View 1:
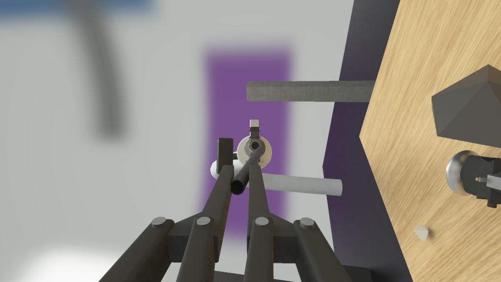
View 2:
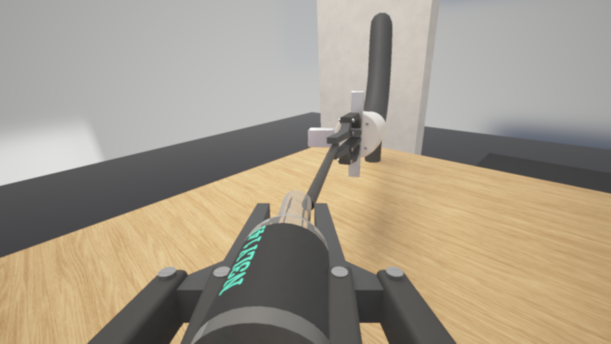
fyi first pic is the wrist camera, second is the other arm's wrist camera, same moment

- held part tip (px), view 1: (260, 149)
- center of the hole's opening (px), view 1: (255, 145)
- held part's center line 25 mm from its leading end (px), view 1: (258, 152)
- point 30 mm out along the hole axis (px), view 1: (255, 143)
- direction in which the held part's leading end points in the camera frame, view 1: [0.13, -0.11, 0.99]
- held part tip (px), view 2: (307, 205)
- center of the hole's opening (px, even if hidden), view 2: (297, 203)
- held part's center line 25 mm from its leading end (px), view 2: (315, 188)
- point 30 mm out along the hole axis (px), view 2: (300, 187)
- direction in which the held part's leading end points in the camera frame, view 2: [-0.22, 0.36, -0.91]
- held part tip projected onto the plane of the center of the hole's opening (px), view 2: (307, 213)
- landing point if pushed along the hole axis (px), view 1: (260, 150)

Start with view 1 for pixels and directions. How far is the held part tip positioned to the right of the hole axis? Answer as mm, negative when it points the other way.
5.7

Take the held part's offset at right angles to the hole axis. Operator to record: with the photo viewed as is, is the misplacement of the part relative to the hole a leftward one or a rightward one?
Rightward

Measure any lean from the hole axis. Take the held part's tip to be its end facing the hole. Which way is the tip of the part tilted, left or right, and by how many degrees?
Right, 7 degrees

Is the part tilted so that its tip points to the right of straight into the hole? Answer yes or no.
yes

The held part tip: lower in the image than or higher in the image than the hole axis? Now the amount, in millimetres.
5.6 mm lower

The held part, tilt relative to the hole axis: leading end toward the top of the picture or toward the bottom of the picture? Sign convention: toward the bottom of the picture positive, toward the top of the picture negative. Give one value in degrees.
-10

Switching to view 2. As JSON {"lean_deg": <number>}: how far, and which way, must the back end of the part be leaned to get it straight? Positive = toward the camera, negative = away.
{"lean_deg": -8}

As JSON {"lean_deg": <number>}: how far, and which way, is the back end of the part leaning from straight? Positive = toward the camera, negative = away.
{"lean_deg": 8}

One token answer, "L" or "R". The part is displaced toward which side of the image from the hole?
R

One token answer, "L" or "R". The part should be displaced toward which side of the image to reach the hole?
L
